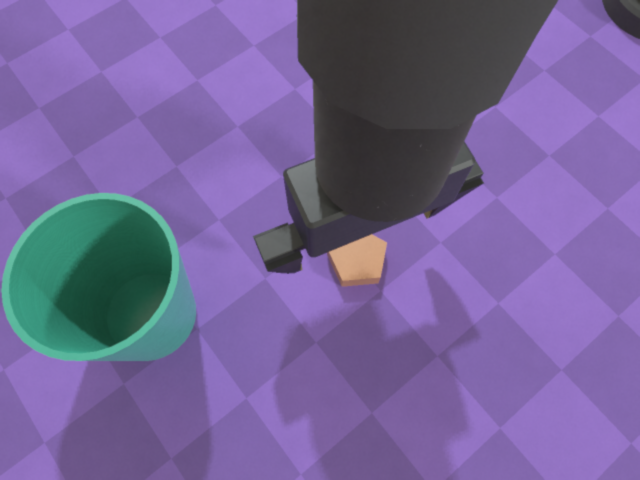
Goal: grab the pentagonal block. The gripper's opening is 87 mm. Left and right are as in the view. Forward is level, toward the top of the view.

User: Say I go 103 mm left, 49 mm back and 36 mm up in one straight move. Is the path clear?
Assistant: No
